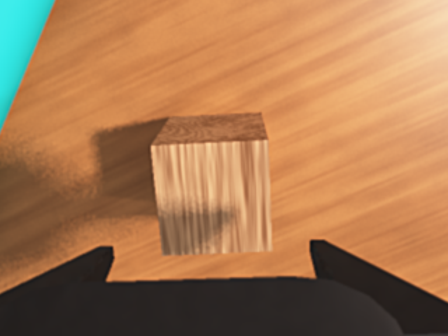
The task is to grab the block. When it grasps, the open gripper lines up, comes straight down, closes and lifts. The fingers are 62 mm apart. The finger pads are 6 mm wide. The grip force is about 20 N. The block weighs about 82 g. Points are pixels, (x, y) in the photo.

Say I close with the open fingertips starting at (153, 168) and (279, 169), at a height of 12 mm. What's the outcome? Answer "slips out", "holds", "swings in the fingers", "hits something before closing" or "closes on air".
holds
